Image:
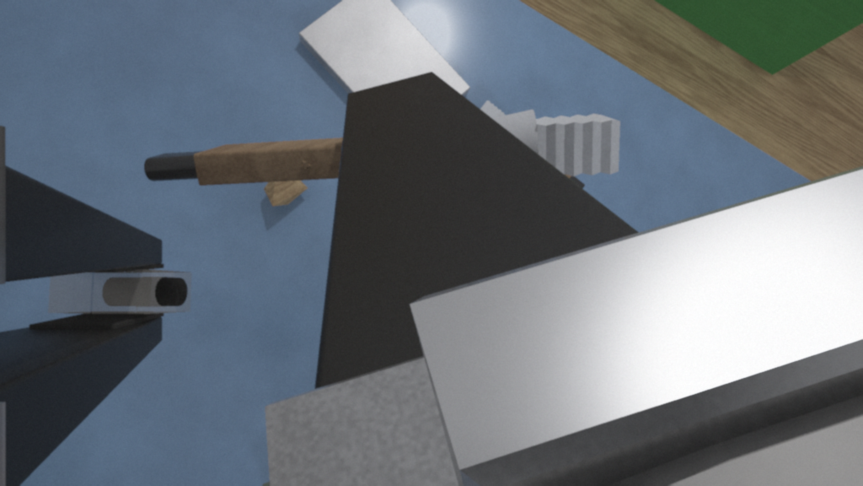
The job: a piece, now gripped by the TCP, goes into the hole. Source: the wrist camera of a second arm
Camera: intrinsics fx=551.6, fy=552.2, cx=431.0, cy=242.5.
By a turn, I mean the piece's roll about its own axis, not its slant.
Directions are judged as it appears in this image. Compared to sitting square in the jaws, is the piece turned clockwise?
Yes
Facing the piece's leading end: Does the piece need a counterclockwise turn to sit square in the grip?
No
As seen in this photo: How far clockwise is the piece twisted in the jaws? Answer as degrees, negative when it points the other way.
31
